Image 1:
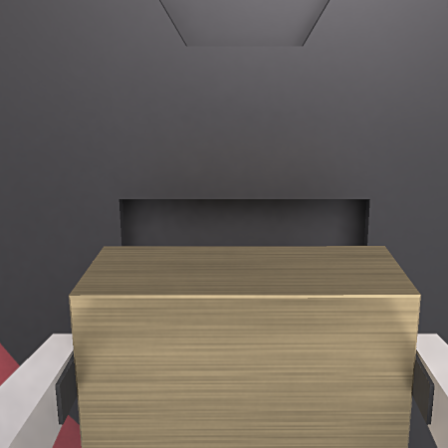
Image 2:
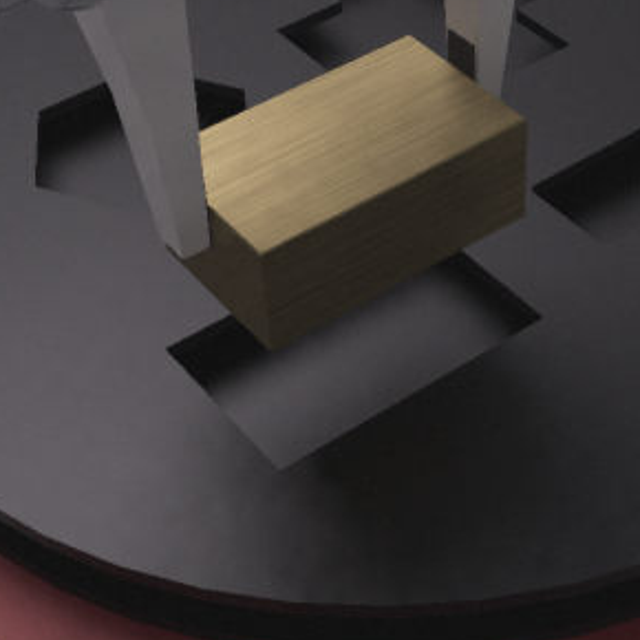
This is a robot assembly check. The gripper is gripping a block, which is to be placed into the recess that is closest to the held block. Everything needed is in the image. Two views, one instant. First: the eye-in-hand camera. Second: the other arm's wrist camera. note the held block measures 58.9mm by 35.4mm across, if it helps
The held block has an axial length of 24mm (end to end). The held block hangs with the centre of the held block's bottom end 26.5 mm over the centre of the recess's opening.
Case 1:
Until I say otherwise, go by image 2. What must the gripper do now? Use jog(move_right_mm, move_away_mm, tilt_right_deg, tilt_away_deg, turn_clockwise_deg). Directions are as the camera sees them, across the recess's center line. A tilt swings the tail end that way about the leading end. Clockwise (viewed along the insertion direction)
jog(0.1, -0.2, 0, 0, 0)

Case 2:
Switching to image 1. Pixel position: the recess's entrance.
(244, 273)

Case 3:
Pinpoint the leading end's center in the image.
(244, 322)

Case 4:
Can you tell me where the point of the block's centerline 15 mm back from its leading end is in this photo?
(244, 361)

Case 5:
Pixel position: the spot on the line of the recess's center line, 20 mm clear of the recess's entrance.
(244, 309)

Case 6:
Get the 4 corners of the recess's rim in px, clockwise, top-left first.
(119, 199), (370, 199), (361, 343), (127, 343)

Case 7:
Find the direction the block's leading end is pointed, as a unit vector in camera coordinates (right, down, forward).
[0.00, -0.23, 0.97]

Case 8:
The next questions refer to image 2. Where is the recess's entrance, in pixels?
(354, 333)

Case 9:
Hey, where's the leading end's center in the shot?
(347, 233)

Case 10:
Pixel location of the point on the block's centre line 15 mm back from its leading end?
(342, 172)

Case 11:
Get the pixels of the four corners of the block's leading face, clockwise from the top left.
(167, 250), (412, 129), (525, 216), (271, 353)

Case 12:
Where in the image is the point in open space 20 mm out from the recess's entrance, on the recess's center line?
(349, 259)

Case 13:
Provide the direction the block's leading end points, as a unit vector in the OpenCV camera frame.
[0.04, 0.74, 0.68]

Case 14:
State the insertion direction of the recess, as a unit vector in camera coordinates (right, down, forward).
[0.04, 0.73, 0.68]

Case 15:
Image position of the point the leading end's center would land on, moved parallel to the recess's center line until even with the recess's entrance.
(354, 332)

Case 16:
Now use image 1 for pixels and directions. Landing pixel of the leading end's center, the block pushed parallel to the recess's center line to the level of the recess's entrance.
(244, 273)

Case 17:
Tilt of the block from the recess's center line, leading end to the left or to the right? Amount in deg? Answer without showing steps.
0 degrees
